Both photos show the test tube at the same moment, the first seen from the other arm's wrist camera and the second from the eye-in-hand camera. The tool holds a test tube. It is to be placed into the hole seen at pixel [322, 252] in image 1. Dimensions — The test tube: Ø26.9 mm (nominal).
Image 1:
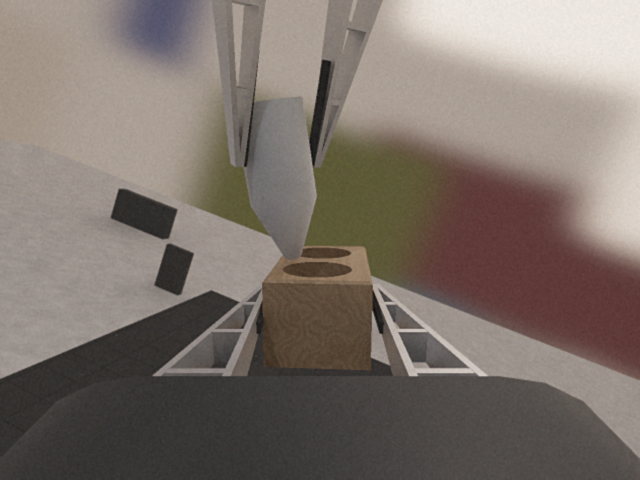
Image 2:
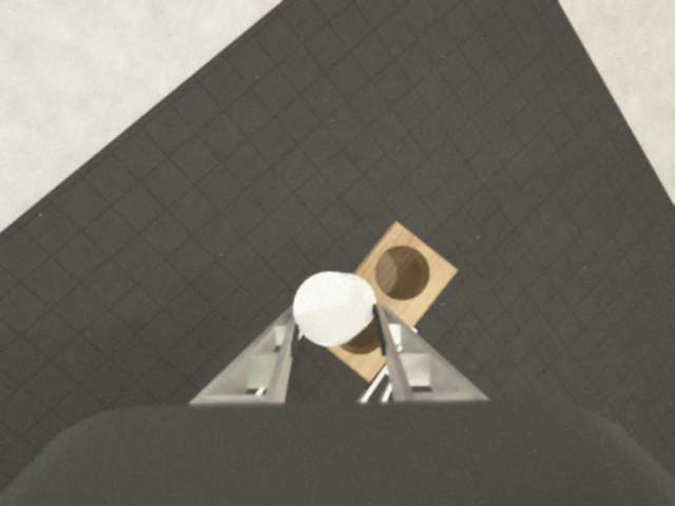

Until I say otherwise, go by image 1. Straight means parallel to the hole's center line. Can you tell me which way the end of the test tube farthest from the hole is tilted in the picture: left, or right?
Left
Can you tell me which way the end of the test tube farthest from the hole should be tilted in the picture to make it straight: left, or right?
Right
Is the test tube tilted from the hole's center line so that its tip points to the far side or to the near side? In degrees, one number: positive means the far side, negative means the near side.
5.5
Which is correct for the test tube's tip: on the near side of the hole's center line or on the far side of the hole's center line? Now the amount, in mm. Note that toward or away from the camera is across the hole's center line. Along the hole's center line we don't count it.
Near side, 25.7 mm
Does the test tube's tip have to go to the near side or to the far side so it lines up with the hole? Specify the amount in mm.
Far side, 25.7 mm
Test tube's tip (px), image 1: (293, 257)
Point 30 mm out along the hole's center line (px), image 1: (322, 189)
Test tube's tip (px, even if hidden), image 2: (353, 301)
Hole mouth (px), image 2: (402, 272)
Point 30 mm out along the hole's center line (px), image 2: (411, 271)
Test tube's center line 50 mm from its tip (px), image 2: (335, 306)
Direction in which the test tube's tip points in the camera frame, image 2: [0.17, 0.06, 0.98]
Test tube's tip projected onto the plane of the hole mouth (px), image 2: (352, 300)
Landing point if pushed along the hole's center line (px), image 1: (293, 264)
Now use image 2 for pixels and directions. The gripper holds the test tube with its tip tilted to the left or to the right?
The tip is tilted to the right.
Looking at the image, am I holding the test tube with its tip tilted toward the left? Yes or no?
No
